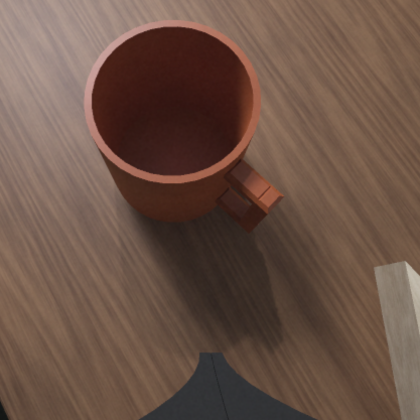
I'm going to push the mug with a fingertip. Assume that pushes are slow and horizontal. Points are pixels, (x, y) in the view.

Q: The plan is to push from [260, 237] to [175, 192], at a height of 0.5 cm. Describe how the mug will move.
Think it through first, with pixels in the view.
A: In the view, it goes mostly left.
The center of mass is at [180, 147]. Projected to the push's height, it's at [180, 165].
The push's line passes below the center of mass.
Pushing left, below the center of mass, turns it clockwise.
Answer: It slides, and turns clockwise by about 25° (seen from above).
